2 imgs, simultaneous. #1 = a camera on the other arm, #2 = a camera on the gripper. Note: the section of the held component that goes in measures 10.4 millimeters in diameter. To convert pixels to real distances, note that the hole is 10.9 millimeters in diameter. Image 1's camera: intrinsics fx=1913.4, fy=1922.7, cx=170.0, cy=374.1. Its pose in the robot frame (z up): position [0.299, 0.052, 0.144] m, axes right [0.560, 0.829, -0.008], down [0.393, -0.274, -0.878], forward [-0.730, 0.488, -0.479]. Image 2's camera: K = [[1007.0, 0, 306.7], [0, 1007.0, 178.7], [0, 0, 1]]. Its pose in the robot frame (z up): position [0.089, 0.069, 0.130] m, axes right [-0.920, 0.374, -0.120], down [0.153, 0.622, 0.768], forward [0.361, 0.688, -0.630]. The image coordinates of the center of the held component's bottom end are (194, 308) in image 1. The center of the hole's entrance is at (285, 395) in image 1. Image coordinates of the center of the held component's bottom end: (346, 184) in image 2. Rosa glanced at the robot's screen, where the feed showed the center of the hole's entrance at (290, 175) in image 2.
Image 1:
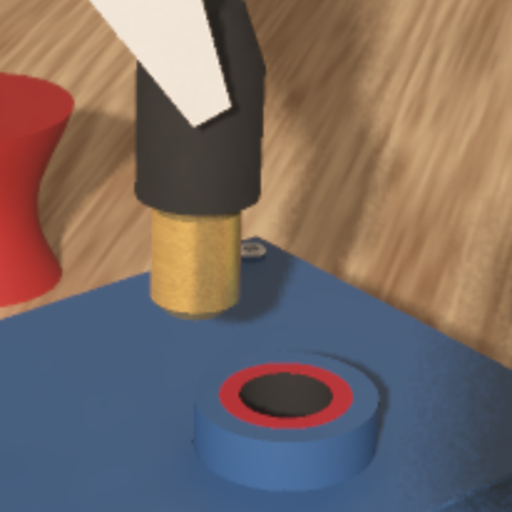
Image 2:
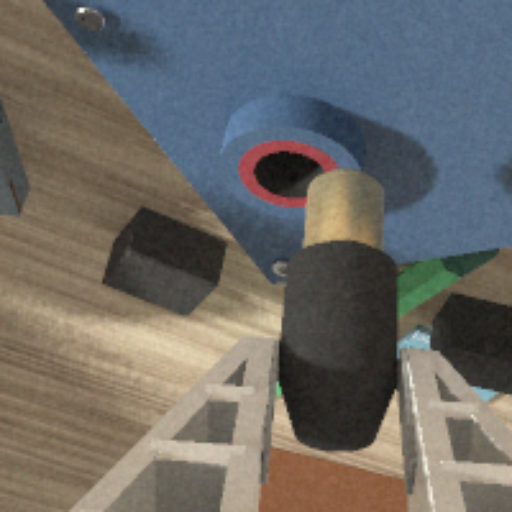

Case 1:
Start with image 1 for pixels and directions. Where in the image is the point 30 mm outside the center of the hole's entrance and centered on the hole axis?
(291, 152)

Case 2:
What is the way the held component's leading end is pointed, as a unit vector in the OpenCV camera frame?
[-0.02, 0.91, 0.42]

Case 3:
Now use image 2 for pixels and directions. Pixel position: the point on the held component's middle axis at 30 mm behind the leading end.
(337, 387)

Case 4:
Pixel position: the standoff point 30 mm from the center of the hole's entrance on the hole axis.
(259, 352)

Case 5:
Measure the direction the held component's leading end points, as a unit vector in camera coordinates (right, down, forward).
[0.06, -0.80, 0.60]

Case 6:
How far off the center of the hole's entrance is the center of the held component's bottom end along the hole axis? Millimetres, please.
7.9 mm

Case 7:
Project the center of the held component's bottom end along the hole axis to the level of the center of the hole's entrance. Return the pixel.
(351, 141)

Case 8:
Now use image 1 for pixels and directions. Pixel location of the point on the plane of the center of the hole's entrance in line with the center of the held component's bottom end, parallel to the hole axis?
(194, 367)

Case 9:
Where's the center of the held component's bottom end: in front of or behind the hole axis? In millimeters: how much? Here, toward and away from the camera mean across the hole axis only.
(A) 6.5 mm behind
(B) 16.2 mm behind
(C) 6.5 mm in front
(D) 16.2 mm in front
A

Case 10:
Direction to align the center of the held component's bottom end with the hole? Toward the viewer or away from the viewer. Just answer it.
toward

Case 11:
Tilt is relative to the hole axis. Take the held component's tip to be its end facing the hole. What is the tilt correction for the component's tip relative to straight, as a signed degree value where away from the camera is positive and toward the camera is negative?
+4°

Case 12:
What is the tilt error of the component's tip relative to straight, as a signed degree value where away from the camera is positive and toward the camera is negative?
-4°

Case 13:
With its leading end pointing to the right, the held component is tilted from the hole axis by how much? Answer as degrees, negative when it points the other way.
-1
